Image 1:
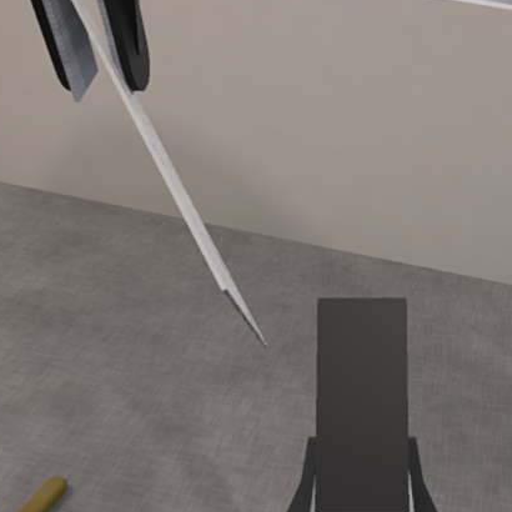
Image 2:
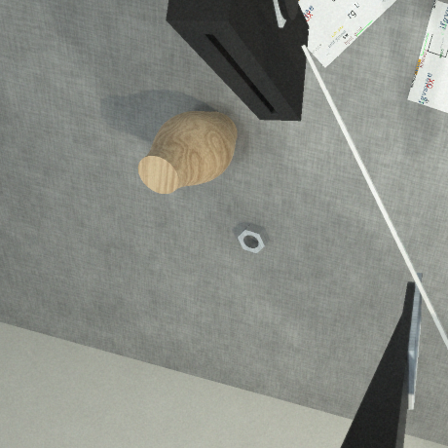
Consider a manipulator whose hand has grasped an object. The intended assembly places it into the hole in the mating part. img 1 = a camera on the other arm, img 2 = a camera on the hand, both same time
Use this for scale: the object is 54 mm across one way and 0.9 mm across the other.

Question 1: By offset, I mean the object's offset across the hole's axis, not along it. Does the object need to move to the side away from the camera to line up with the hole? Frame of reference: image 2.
Yes

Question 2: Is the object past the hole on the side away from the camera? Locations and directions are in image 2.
No

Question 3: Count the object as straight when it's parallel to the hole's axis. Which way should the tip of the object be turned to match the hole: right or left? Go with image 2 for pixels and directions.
Right

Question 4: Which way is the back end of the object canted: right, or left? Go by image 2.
It's canted right.

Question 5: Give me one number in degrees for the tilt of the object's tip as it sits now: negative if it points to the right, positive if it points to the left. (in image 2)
+26.7°

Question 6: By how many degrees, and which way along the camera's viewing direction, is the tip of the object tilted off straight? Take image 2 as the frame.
9.8° away from the camera

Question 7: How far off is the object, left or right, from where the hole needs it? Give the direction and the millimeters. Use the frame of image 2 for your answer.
23 mm right
